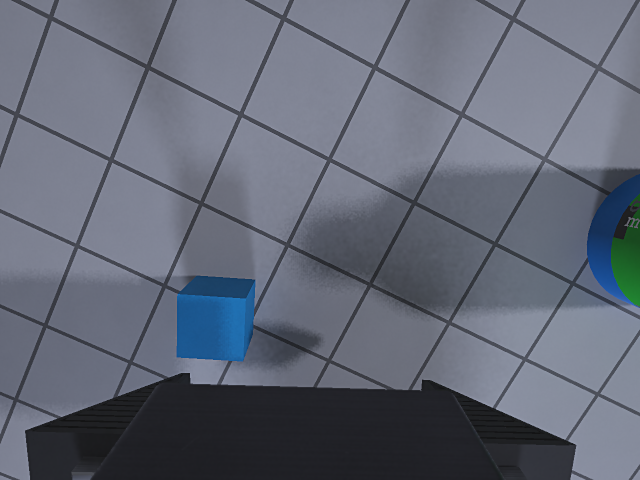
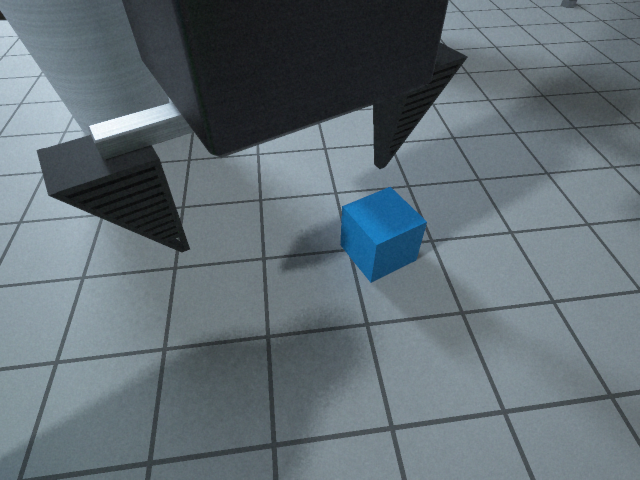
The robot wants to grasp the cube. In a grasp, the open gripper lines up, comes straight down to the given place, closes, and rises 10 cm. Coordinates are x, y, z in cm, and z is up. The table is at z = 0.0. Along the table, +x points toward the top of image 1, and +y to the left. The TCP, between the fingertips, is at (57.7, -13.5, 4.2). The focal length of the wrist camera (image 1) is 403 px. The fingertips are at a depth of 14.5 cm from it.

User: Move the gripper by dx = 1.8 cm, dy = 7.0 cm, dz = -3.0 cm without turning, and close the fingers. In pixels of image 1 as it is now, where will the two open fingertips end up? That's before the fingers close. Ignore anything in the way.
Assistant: (41, 302) and (239, 308)

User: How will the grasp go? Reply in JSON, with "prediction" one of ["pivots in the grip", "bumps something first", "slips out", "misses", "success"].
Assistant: {"prediction": "bumps something first"}
